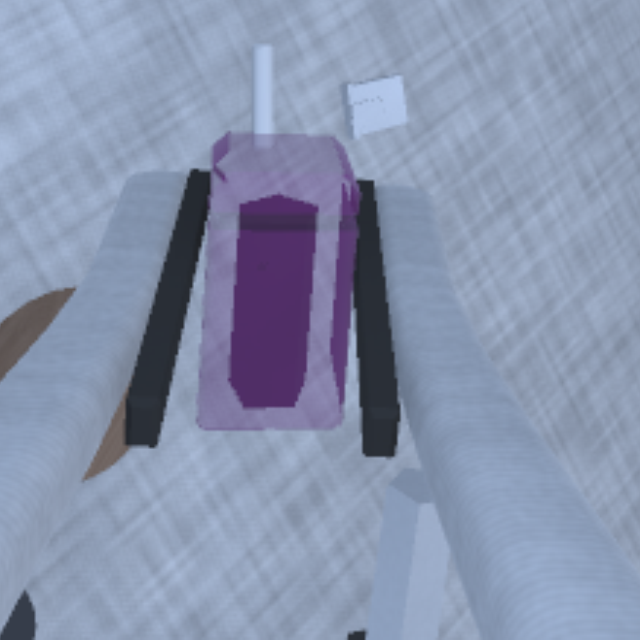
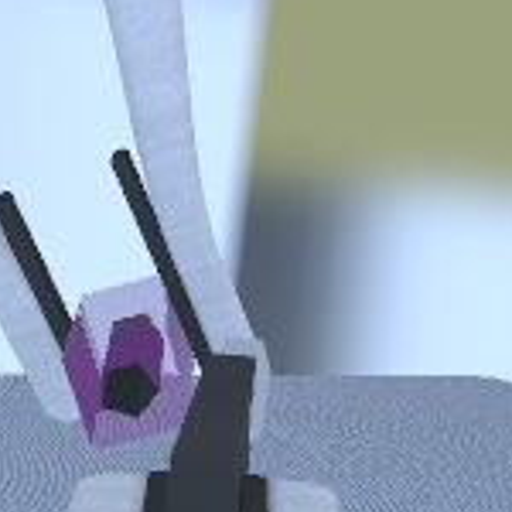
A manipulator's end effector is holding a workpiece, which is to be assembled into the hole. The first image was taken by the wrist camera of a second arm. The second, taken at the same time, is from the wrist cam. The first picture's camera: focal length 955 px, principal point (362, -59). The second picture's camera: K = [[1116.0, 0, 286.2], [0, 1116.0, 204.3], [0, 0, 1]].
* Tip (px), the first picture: (422, 485)
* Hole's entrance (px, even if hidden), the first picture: (267, 387)
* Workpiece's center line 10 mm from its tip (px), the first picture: (408, 587)
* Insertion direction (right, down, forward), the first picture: [0.08, -0.99, -0.12]
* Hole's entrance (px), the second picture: (127, 390)
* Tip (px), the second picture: (243, 360)
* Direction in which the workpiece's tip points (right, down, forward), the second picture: [0.04, -0.15, 0.99]
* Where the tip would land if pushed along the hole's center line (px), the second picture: (240, 334)
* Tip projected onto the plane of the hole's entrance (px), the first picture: (429, 405)
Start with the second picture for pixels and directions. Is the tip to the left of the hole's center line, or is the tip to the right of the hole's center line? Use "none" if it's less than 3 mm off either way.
Right
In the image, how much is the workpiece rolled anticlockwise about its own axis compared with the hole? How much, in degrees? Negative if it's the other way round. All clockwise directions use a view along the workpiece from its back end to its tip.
-19
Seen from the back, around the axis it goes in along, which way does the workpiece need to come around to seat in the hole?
Counterclockwise
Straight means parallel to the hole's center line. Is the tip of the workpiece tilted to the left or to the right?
The tip is tilted to the right.
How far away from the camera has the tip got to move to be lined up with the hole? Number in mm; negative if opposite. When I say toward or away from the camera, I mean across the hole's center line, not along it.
8
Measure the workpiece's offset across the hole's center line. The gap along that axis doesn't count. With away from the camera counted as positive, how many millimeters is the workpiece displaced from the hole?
-8 mm
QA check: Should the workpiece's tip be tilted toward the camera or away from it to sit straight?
The tip should be tilted 5° toward the camera.
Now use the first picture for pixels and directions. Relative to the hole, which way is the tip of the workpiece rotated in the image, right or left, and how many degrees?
Right, 3 degrees
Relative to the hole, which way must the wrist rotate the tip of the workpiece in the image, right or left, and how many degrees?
Left, 3 degrees
